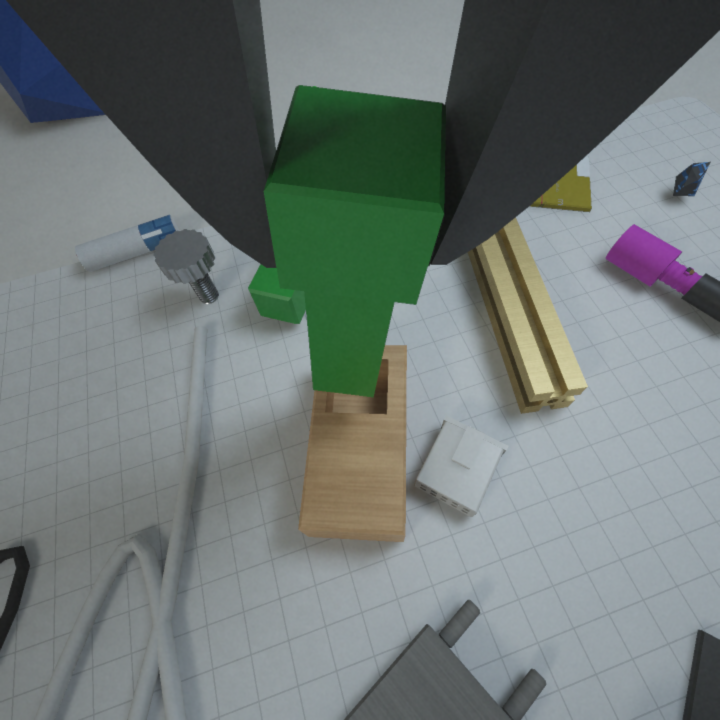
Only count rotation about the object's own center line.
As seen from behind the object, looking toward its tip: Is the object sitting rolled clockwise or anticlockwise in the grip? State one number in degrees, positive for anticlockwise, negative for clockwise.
-10

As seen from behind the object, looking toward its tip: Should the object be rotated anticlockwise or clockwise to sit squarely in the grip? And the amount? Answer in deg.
anticlockwise, 10°

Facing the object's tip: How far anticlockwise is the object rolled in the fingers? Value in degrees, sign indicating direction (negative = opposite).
10

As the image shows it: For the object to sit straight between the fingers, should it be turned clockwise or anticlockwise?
anticlockwise
